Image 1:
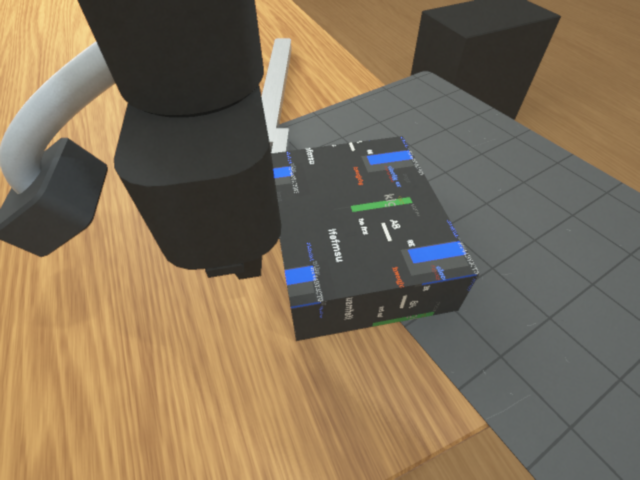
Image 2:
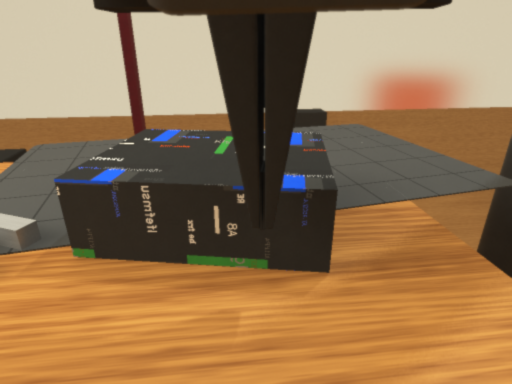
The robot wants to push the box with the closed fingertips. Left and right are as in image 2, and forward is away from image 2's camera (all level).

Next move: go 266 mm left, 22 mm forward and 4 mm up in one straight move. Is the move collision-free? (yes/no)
yes
